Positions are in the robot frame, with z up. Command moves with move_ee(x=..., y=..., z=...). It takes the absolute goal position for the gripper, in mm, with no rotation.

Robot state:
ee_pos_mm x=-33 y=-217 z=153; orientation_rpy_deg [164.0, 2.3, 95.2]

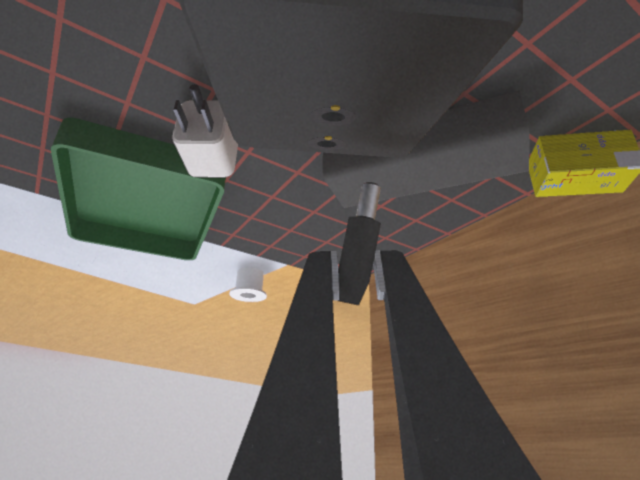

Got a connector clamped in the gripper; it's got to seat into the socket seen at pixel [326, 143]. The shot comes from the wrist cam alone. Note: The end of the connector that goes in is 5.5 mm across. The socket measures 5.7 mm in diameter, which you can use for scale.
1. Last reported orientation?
[164.0, 2.3, 95.2]
